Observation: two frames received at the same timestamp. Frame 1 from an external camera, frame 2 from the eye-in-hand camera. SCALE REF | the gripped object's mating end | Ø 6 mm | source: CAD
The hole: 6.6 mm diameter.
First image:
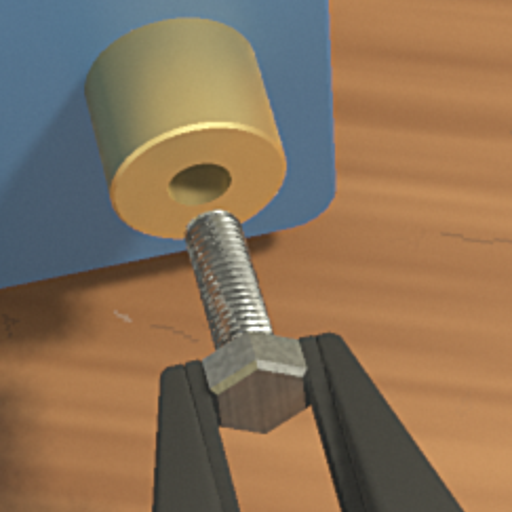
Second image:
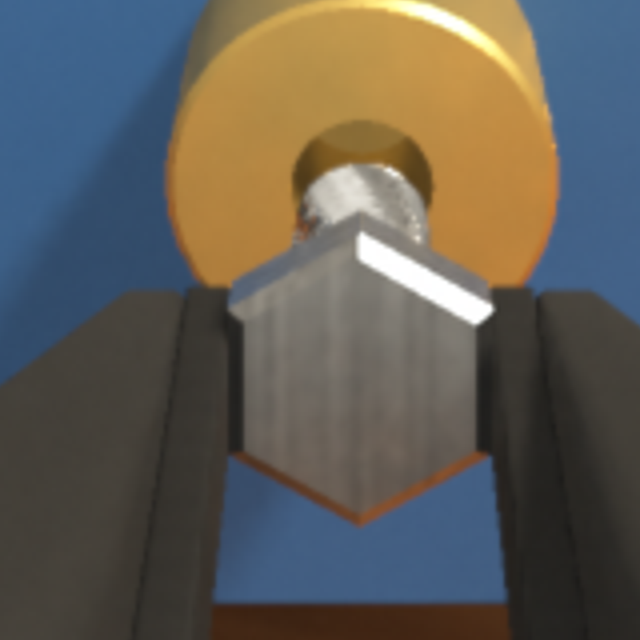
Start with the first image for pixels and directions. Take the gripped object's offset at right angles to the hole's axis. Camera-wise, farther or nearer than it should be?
Nearer

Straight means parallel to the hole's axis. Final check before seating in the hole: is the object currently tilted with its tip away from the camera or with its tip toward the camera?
It is tilted with its tip 8° away from the camera.

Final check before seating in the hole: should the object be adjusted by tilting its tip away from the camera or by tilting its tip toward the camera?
It should be adjusted by tilting its tip 8° toward the camera.
